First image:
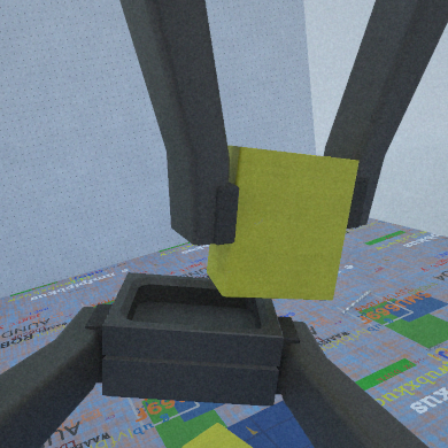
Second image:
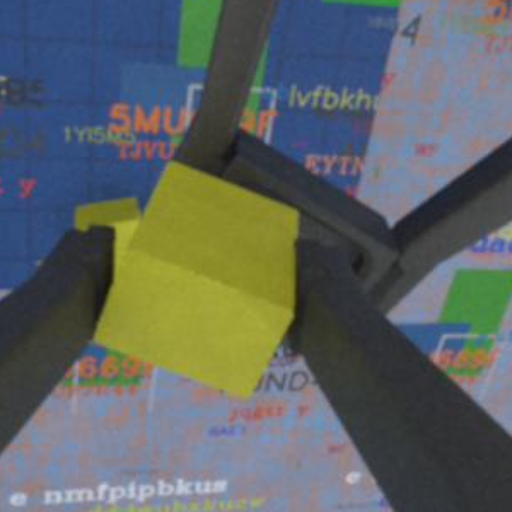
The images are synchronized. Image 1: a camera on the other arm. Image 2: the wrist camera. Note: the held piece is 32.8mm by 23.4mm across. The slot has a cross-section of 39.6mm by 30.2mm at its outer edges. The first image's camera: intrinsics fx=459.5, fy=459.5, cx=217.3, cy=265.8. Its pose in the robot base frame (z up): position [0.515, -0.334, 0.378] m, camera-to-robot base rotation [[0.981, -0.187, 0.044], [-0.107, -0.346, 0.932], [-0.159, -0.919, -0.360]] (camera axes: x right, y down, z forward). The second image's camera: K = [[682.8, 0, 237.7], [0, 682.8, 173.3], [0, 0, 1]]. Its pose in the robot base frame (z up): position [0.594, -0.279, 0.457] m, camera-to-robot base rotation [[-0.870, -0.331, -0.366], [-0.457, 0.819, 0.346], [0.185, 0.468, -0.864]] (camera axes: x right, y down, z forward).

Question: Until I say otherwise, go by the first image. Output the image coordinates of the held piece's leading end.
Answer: (266, 285)
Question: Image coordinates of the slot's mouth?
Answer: (196, 300)
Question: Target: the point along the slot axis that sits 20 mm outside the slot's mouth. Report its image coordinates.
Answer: (200, 239)
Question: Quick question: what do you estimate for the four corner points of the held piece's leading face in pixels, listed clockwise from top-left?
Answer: (205, 271), (302, 276), (334, 300), (222, 296)
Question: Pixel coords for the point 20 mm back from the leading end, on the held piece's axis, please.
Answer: (276, 219)
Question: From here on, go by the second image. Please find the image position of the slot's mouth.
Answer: (275, 265)
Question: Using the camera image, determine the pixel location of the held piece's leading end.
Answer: (217, 225)
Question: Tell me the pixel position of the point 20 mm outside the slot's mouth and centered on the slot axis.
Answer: (277, 308)
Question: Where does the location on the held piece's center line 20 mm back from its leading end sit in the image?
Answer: (205, 271)
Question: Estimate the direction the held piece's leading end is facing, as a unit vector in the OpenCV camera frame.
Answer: [0.10, -0.42, 0.90]
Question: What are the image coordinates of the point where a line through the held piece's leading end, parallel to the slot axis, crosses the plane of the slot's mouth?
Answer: (219, 209)
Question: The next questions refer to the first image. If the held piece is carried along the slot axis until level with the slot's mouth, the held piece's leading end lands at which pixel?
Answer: (263, 312)
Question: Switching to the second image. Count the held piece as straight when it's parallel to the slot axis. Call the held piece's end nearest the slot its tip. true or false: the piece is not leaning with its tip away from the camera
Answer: true
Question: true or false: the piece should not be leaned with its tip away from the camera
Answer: false
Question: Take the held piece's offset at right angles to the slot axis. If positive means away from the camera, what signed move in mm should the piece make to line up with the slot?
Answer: +15.3 mm
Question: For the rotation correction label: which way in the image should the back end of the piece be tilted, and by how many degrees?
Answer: Right, 4°
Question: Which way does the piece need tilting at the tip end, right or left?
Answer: Left
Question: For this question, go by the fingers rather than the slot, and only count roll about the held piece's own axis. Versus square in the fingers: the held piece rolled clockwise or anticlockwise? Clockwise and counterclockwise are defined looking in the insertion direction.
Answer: Clockwise
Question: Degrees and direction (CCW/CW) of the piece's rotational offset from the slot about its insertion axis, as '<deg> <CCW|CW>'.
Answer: 11 CCW
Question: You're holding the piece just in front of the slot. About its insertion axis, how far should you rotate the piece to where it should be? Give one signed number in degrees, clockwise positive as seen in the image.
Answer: +11°
